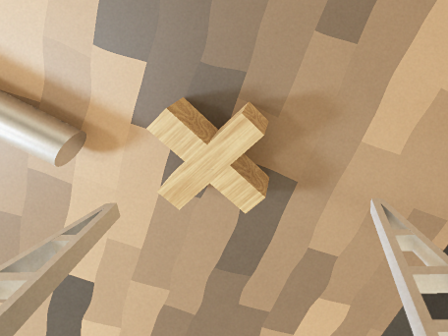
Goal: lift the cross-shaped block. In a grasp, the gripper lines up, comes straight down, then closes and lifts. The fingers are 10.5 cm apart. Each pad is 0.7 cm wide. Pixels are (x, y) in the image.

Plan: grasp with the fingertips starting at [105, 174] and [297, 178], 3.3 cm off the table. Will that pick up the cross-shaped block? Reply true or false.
false
